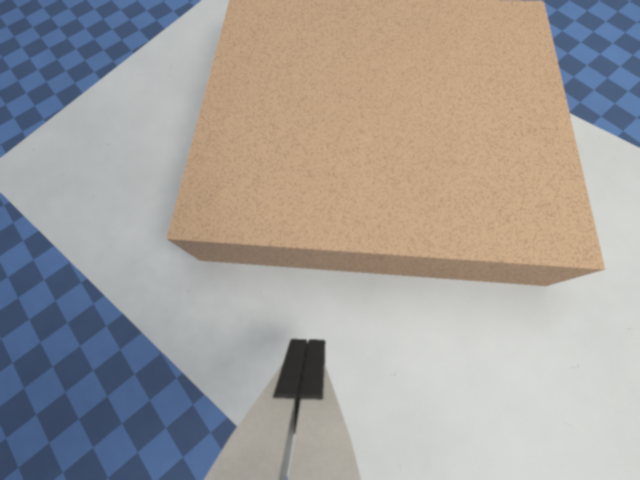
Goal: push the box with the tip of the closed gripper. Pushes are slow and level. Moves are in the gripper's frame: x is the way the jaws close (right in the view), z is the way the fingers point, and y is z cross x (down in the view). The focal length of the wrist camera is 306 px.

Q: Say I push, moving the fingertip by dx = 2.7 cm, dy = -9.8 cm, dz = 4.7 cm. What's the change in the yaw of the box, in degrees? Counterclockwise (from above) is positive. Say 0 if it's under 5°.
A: 0

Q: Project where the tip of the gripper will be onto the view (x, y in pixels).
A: (362, 150)

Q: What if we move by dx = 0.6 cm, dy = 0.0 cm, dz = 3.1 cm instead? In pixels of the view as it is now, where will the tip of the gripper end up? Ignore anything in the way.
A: (323, 326)
